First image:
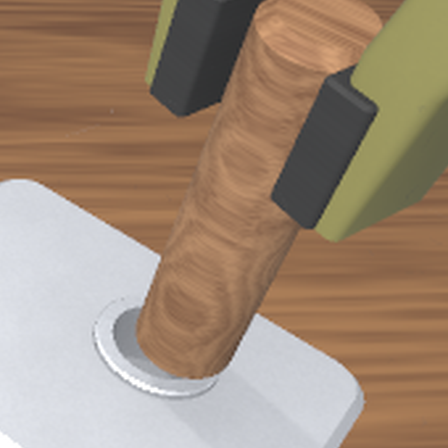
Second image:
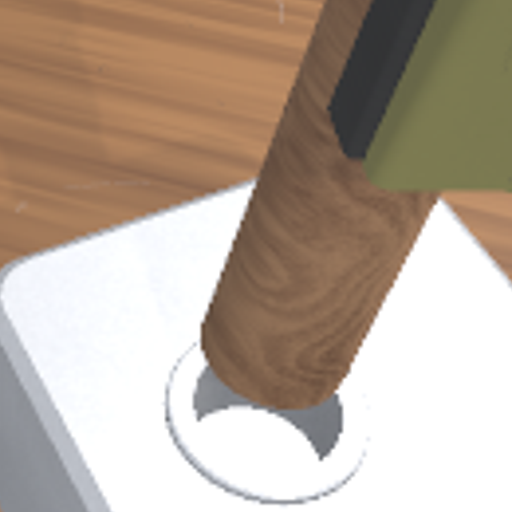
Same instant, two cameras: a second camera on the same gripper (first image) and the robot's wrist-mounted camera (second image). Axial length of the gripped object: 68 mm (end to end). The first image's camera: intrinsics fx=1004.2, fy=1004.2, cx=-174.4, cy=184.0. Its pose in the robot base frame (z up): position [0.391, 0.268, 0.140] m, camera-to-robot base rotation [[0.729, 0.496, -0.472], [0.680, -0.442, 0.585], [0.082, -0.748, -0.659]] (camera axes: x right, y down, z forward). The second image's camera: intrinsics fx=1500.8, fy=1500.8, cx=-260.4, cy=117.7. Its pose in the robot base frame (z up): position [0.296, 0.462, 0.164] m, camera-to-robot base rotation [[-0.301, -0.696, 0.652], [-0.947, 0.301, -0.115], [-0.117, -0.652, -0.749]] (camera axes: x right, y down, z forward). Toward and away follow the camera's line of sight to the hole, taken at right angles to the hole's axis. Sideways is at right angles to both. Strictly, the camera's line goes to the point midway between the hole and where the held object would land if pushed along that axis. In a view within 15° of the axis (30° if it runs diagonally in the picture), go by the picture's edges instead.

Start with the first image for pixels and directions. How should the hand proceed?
Tilt the gripped object's top 7° away from the camera, pivoting on its tip. Move the gripped object 3 mm left and 2 mm away from the camera. Then guide it straight in.
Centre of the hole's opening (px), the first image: x=159, y=341
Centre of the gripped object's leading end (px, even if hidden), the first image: x=180, y=345
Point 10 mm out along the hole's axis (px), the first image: x=177, y=303
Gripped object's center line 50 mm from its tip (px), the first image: x=278, y=127
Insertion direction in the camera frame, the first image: [-0.08, 0.75, 0.66]
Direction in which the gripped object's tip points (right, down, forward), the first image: [0.00, 0.69, 0.73]
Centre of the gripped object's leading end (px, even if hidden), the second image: x=268, y=359
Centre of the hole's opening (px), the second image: x=267, y=407
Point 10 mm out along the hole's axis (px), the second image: x=281, y=360
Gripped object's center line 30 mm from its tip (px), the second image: x=346, y=183
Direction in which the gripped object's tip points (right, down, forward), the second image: [0.00, 0.69, 0.73]
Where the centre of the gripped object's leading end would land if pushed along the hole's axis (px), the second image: x=263, y=376
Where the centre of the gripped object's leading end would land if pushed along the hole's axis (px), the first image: x=174, y=359
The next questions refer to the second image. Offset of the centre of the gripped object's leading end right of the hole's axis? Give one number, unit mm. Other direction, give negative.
-1
